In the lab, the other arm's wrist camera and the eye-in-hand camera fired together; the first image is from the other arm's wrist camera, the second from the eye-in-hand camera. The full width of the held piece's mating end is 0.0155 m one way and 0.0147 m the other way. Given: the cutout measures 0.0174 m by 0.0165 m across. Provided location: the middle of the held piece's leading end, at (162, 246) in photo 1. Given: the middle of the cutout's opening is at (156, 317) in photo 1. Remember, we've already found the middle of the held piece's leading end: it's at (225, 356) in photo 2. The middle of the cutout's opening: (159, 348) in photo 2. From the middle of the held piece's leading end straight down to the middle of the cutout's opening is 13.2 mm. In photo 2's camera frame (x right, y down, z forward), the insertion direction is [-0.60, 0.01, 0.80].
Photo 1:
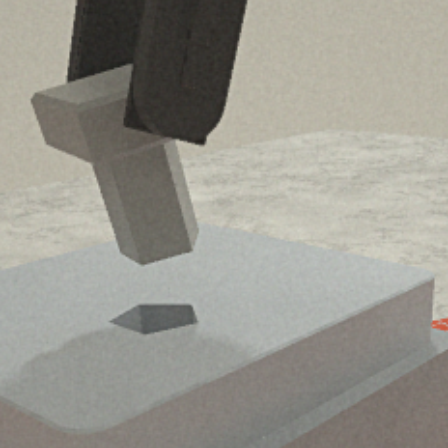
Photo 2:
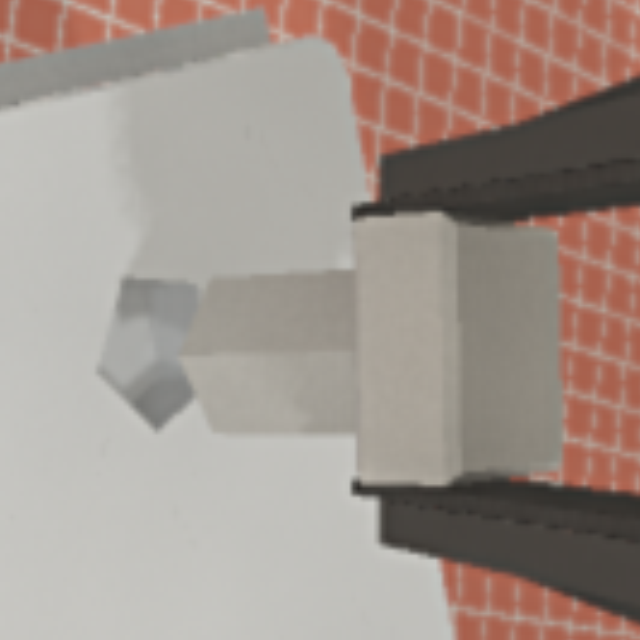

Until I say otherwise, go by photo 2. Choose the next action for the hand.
Swing the held piece's tail end 11.8° toward the viewer, pivoting on its tip. Turn it 15.8° anticlockwise, as seen from its tail end. Shift the held piece 0.8 mm toward the top of the picture and 2.9 mm away from the viewer. Then slide it straight in.
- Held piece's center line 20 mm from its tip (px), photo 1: (131, 140)
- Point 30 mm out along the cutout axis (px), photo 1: (140, 156)
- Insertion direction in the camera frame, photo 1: [0.02, 0.90, 0.44]
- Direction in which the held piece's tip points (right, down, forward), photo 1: [0.17, 0.82, 0.54]
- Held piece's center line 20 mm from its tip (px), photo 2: (407, 351)
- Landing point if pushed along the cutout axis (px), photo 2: (138, 356)
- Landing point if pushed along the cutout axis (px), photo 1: (168, 312)
